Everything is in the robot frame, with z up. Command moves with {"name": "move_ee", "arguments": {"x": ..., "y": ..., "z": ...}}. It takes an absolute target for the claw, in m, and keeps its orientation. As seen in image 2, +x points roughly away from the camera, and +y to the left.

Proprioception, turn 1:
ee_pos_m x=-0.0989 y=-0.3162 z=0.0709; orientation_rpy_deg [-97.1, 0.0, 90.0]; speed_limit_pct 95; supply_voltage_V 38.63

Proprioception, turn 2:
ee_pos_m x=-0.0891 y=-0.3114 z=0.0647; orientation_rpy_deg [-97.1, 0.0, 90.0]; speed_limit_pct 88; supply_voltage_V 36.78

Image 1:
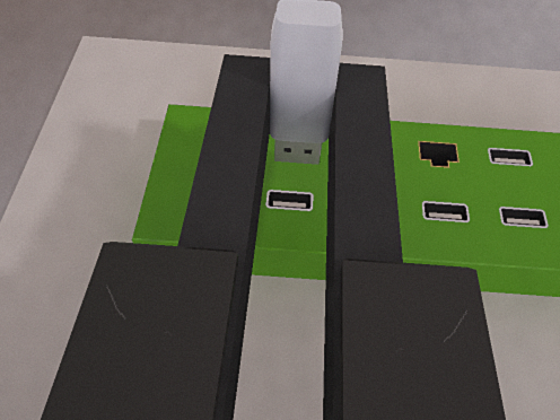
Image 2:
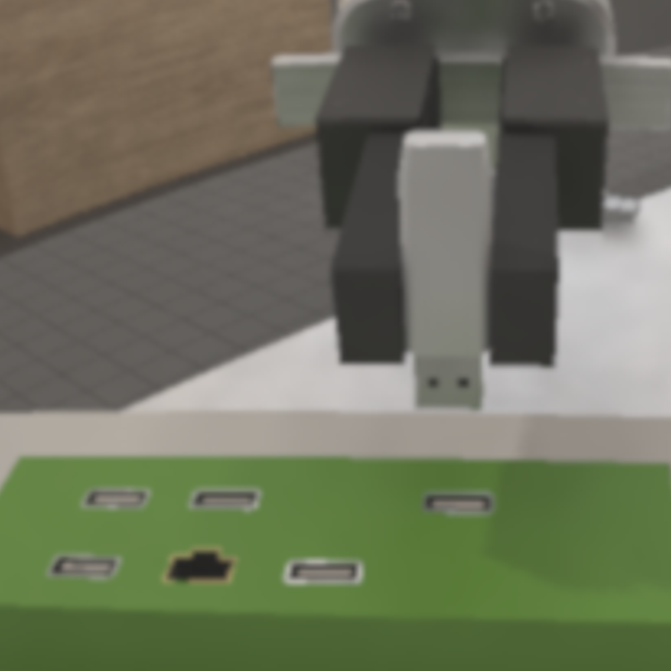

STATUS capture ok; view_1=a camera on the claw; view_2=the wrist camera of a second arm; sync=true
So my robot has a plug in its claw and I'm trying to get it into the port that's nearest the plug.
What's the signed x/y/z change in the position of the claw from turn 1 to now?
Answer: x=0.0098 y=0.0048 z=-0.0062
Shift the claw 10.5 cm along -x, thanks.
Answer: {"name": "move_ee", "arguments": {"x": -0.1941, "y": -0.3114, "z": 0.0647}}
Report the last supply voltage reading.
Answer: 36.78 V
